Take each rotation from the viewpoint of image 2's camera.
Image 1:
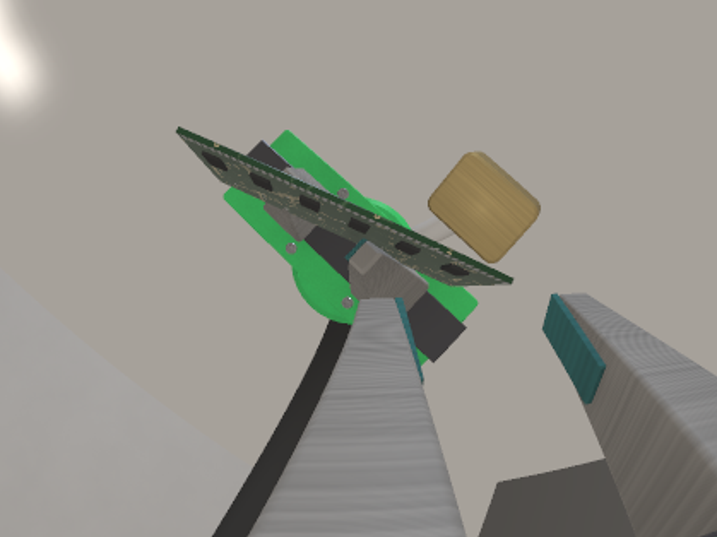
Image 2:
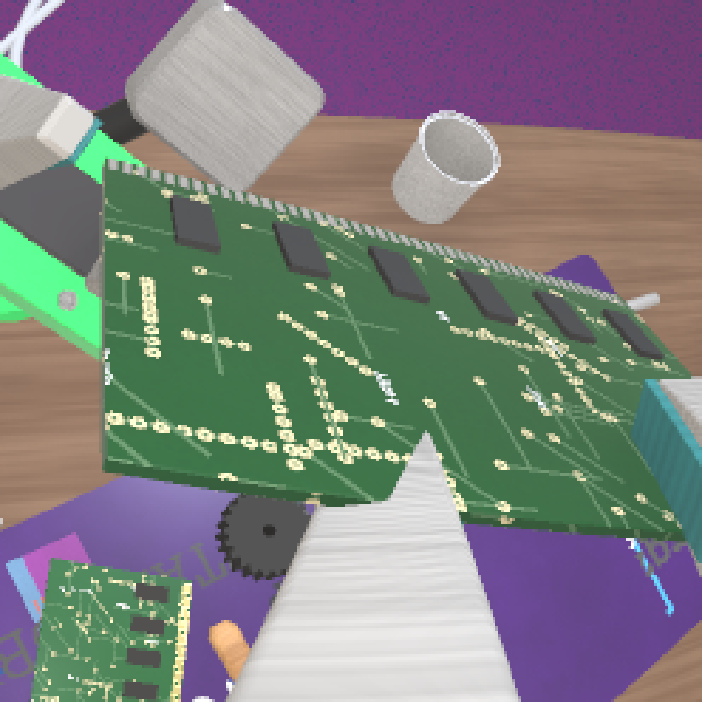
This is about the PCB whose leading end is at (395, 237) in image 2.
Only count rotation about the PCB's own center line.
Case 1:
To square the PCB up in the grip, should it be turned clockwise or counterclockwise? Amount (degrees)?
counterclockwise, 20 degrees
